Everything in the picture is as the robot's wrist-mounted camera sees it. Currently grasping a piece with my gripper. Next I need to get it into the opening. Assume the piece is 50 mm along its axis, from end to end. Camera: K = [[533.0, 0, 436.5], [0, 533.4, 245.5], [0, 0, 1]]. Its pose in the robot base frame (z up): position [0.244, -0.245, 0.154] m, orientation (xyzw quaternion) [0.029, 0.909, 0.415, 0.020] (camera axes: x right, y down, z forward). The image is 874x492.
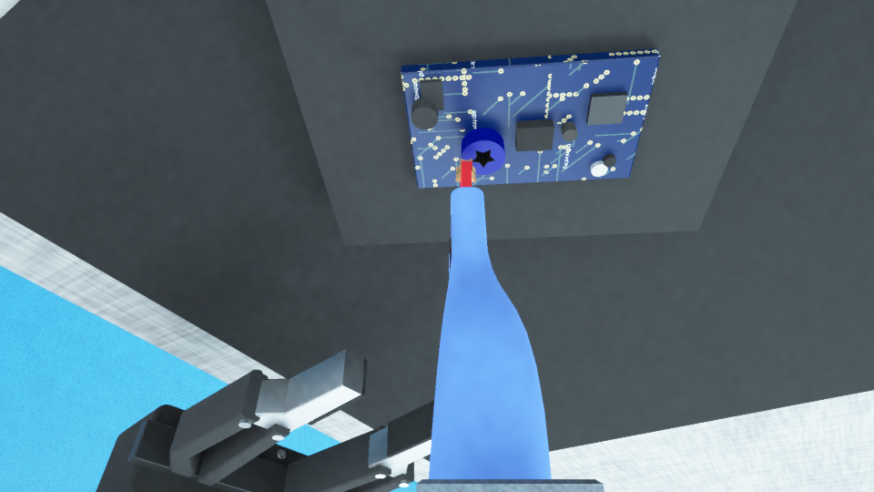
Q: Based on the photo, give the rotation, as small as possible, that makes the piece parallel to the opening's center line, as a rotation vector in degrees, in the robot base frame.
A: [-13, -1, 0]
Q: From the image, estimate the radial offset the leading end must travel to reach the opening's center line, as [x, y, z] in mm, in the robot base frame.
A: [-5.3, 0.0, 0.0]
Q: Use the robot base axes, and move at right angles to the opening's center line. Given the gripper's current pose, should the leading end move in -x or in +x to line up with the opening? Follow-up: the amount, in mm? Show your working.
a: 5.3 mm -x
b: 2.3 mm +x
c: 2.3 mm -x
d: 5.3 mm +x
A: Move right ≈ 5.3 mm, along [-1.00, -0.02, 0.00]
Move away from the camera ≈ 0.2 mm, along [-0.02, 1.00, 0.00]
x: 5.3 × -1.0 + 0.2 × -0.02 = -5.3 mm
So: a
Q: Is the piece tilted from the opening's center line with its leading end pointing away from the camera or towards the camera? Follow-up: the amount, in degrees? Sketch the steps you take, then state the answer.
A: If it were straight, the piece would be seen about 41° from end-on
It's seen about 27° from end-on
Its tail end leans 41 - 27 = 14° towards the camera, so its leading end points away from the camera
So: 14° away
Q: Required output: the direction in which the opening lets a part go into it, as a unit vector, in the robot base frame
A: [0.00, 0.00, -1.00]
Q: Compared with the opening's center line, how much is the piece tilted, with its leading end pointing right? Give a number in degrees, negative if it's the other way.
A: 0
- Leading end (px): [465, 165]
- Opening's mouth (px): [483, 158]
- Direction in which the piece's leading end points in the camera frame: [0.04, -0.59, 0.81]
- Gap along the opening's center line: 3.0 mm
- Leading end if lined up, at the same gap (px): [483, 164]
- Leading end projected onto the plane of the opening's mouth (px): [465, 159]
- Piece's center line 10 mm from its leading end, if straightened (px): [466, 188]
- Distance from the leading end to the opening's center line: 5.3 mm
